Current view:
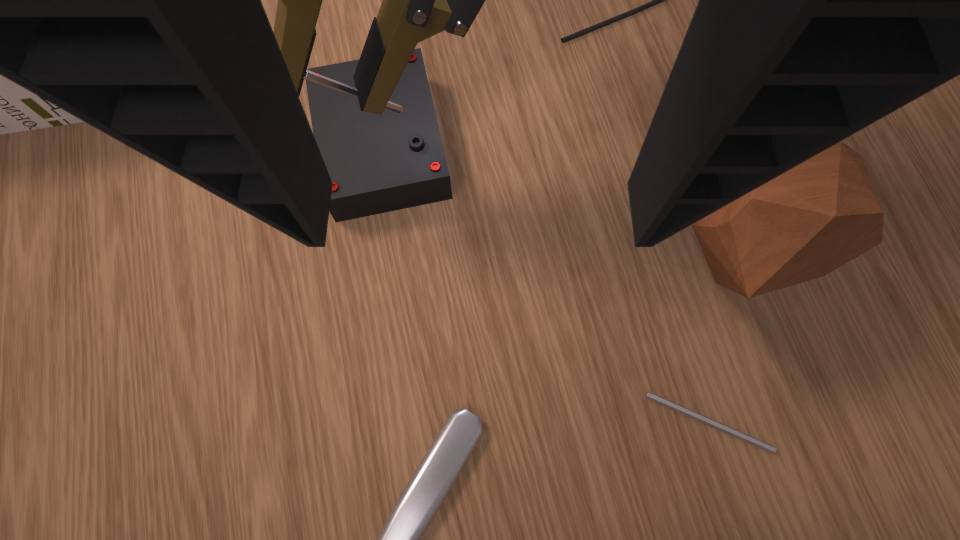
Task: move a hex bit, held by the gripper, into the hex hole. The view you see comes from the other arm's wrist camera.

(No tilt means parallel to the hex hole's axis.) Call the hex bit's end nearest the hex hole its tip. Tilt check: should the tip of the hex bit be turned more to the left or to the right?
left

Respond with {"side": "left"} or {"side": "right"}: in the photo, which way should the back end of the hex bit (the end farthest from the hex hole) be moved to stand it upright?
{"side": "right"}

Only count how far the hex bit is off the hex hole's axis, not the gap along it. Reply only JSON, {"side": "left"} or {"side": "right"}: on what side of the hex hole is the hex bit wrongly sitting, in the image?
{"side": "left"}

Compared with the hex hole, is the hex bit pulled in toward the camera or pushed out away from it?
Pushed out

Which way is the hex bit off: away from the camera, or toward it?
away

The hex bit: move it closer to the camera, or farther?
Closer

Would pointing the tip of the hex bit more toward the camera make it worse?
No

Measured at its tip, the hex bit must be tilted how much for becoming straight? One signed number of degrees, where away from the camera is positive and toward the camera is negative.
-14.2°

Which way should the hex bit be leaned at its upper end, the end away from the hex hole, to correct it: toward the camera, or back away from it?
Back away from it
